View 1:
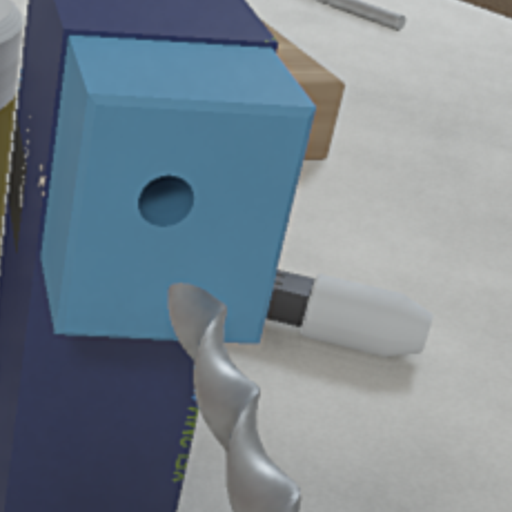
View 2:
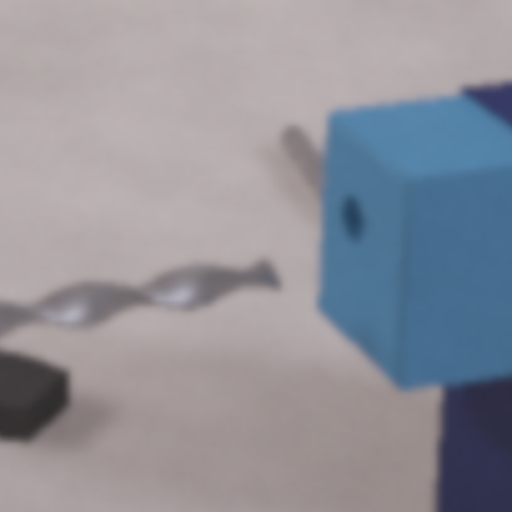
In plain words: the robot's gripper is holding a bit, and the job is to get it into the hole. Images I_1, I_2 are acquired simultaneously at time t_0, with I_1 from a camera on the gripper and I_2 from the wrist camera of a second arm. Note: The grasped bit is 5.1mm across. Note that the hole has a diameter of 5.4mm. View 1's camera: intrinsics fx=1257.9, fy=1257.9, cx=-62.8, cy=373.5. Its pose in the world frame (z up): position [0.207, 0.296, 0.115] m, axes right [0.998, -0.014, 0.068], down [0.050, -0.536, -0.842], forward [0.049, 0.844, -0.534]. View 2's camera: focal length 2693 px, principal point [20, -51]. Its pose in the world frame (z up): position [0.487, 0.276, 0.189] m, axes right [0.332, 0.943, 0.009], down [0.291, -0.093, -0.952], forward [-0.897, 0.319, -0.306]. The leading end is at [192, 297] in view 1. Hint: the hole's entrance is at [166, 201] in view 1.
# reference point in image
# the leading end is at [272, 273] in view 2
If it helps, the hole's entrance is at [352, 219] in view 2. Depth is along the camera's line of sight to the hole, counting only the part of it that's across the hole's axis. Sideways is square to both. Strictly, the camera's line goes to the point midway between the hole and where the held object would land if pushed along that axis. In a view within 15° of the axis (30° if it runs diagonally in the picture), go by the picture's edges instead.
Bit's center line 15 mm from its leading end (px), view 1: [226, 390]
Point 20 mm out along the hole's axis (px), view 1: [206, 302]
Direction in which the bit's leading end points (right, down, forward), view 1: [-0.01, -0.56, 0.83]
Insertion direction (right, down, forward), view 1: [-0.01, -0.54, 0.84]
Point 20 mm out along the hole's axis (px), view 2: [190, 241]
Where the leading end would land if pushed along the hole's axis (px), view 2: [356, 261]
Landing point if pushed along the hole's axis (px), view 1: [173, 245]
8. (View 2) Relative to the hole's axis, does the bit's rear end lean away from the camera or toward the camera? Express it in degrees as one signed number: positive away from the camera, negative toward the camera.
+1
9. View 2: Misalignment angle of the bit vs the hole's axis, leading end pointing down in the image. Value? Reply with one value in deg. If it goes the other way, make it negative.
-1
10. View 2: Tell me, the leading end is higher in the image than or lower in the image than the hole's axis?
Lower
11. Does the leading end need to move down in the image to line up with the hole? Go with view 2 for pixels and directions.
No
